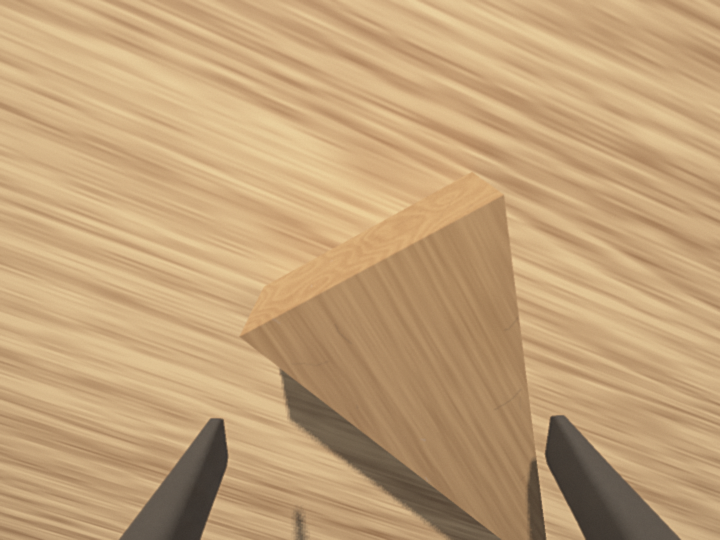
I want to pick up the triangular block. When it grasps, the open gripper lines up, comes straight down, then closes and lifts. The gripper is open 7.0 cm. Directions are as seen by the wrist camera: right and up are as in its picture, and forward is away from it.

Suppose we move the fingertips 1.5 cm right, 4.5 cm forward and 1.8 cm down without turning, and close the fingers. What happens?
It's held firmly, and lifts cleanly.

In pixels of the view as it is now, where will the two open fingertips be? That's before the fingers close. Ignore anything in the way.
(313, 445) and (540, 443)

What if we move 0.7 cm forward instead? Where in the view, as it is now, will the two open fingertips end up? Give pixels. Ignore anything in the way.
(234, 429) and (536, 426)

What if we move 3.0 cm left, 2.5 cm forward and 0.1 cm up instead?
(141, 402) and (401, 400)

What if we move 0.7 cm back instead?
(216, 450) and (560, 448)

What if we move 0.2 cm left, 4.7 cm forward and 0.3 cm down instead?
(259, 398) and (482, 396)

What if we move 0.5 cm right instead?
(250, 438) and (571, 436)
